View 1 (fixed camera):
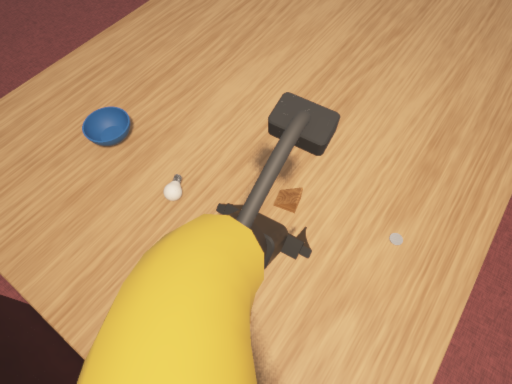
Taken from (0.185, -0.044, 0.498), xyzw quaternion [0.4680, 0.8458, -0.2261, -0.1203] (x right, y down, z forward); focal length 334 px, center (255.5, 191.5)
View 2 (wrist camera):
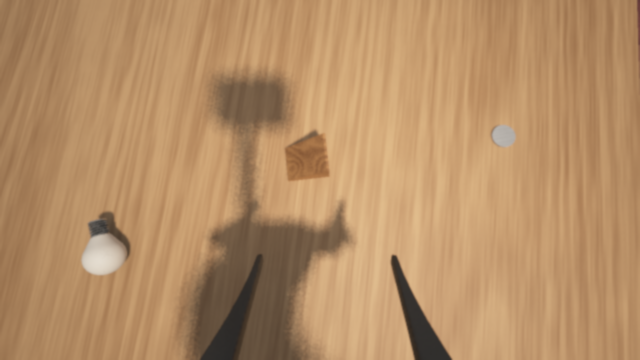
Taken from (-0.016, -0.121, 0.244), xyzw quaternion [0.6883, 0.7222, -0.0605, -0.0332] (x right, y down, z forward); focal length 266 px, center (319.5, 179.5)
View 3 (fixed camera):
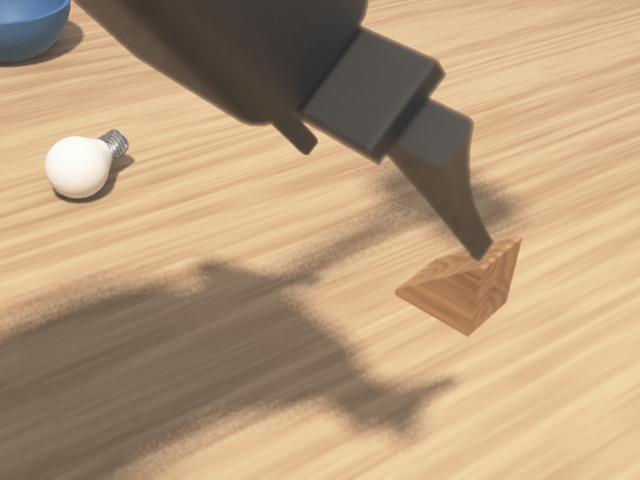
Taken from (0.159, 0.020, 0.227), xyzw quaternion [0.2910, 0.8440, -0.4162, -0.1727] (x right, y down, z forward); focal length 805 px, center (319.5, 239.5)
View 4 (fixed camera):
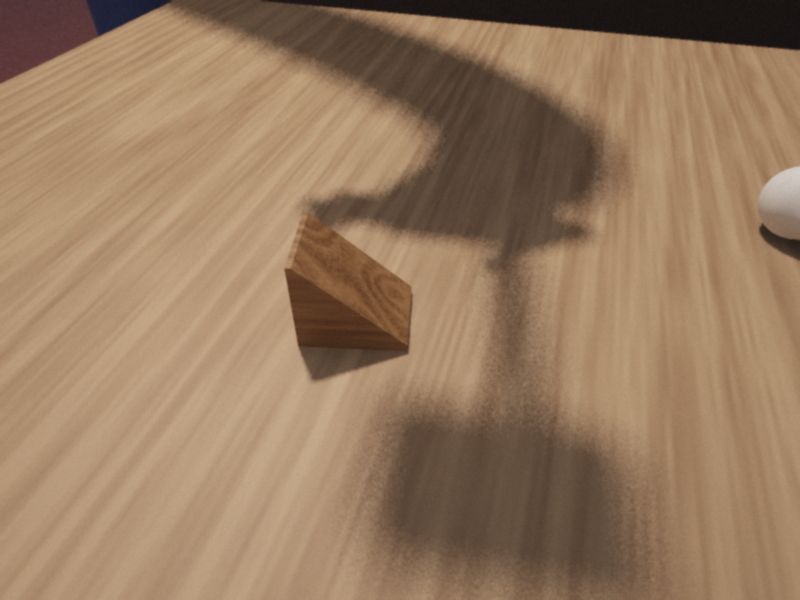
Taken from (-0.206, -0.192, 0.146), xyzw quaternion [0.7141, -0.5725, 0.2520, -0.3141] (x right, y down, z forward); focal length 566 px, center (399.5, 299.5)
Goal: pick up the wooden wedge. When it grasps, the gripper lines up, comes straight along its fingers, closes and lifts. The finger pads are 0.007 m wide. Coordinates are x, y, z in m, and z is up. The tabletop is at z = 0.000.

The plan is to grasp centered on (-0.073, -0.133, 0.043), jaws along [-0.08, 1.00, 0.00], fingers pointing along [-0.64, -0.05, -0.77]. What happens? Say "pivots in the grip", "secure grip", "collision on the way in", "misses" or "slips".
misses
